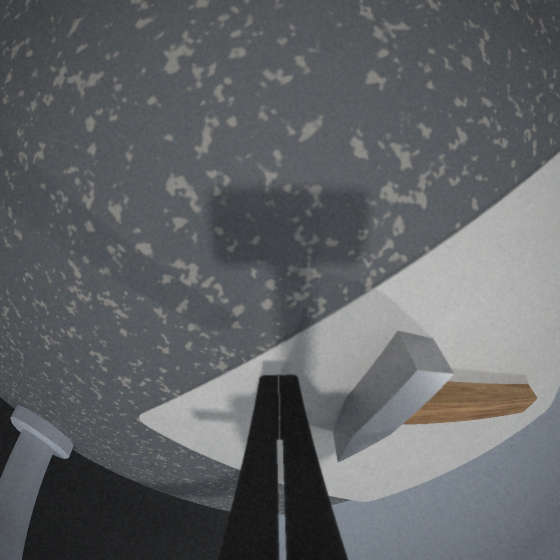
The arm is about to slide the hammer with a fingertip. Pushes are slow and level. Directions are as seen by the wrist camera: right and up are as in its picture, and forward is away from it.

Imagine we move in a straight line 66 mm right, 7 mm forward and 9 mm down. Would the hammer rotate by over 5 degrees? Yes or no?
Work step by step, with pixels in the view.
The push goes from (278, 377) to (412, 382).
In the view, it goes mostly right.
The center of mass is at (399, 402).
The push's line passes above the center of mass.
Pushing right, above the center of mass, turns it clockwise.
Answer: Yes

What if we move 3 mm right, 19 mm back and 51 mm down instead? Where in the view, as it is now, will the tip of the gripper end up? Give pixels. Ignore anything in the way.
(286, 495)

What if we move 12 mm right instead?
(308, 377)
